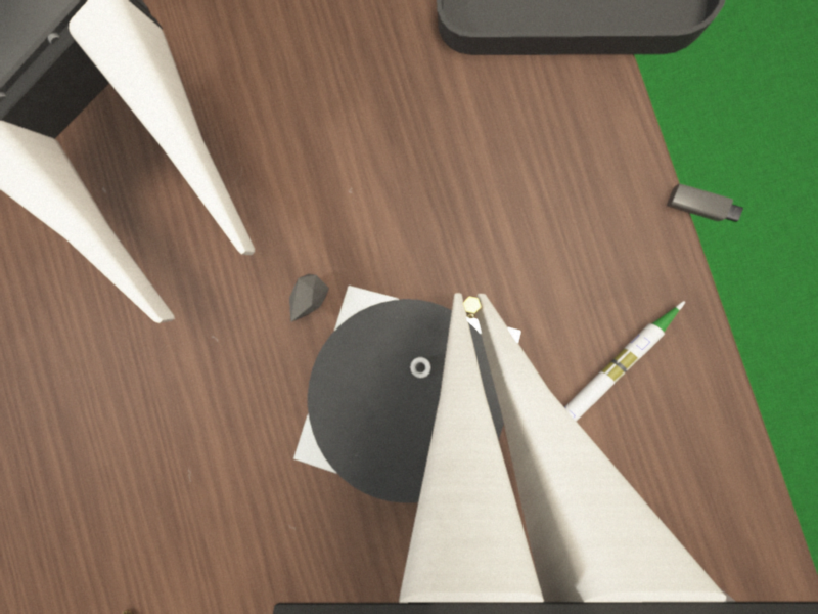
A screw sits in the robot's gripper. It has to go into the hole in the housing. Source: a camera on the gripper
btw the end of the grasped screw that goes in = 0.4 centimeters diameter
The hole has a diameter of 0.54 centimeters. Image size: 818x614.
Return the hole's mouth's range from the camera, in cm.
18.7 cm

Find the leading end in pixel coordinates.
(470, 315)

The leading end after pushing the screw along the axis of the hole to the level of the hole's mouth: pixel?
(467, 322)

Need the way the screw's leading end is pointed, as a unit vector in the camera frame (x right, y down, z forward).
[0.17, 0.14, 0.98]

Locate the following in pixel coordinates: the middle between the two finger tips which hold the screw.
(467, 301)

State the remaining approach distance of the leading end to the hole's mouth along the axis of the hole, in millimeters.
Hard to tell from nearly end-on: roughly 6 to 26 mm. A side view would settle it.

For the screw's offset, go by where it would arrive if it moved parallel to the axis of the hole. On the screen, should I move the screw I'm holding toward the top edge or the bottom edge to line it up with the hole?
bottom

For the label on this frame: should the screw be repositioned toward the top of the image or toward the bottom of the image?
Bottom

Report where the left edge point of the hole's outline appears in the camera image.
(415, 367)

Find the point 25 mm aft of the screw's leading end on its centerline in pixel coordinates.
(471, 305)

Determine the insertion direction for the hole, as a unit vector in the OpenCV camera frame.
[0.09, 0.17, 0.98]

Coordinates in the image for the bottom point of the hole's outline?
(420, 372)

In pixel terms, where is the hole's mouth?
(420, 367)

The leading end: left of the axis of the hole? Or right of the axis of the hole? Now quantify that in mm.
right, 24.0 mm

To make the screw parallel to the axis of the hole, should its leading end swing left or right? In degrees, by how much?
left, 4°

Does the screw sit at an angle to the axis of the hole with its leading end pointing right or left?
right

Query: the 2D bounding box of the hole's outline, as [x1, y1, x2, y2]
[415, 362, 425, 372]

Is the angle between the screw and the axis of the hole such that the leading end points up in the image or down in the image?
up

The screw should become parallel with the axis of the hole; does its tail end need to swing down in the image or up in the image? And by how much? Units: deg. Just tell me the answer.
up, 2°
